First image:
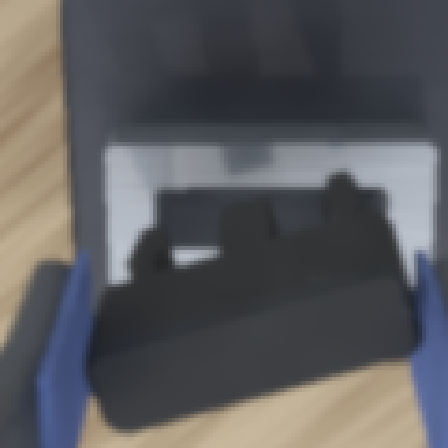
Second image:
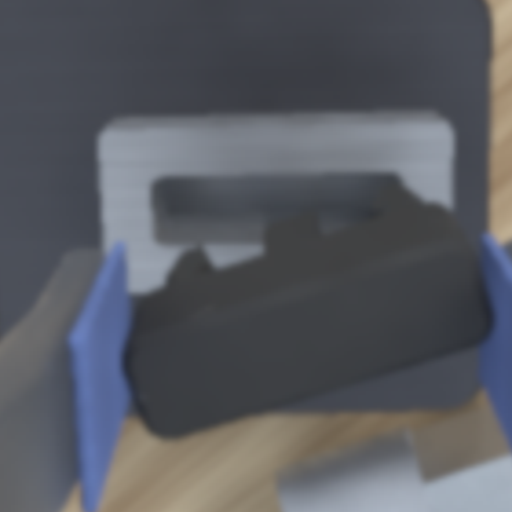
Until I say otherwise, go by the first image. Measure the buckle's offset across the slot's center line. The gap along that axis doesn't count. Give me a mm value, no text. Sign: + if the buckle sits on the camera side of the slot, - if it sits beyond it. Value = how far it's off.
2
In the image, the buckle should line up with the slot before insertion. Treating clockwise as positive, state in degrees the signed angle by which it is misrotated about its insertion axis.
-17.0°
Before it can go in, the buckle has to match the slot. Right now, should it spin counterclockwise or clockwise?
clockwise
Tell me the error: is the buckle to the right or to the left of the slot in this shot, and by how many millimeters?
To the left, 2 millimeters
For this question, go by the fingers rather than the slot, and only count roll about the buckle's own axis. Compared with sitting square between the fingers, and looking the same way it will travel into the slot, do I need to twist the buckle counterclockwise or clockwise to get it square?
clockwise
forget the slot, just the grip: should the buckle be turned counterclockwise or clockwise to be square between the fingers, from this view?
clockwise
